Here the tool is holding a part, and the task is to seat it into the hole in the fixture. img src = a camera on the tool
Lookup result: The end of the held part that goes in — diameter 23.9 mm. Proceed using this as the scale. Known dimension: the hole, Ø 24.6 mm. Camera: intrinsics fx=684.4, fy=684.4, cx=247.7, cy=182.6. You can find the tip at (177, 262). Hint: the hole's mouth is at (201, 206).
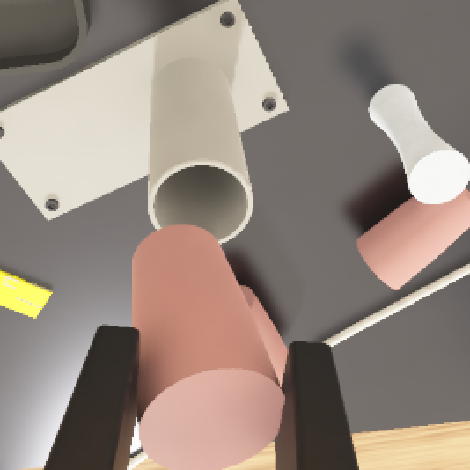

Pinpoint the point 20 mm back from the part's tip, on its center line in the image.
(191, 323)

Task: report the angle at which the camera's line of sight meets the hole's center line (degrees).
33.7

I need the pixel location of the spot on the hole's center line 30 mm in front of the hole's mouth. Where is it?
(207, 280)

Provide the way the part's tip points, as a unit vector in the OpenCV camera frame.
[-0.22, -0.51, 0.83]

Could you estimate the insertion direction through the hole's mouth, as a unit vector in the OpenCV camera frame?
[-0.11, -0.52, 0.85]

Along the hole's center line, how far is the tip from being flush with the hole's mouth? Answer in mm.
27 mm

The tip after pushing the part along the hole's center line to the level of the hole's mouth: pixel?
(175, 195)

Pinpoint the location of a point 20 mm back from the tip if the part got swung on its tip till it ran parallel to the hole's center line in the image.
(179, 324)

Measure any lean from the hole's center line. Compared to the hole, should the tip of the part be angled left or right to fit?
Right.

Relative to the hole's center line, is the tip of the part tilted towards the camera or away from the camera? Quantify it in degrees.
0.2 deg away

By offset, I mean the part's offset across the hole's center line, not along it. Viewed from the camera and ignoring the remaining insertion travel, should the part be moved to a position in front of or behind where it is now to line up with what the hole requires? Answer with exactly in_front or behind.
behind

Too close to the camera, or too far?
Too close.

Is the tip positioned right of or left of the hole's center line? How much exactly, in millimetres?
6 mm left

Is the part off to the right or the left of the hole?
It's off to the left.
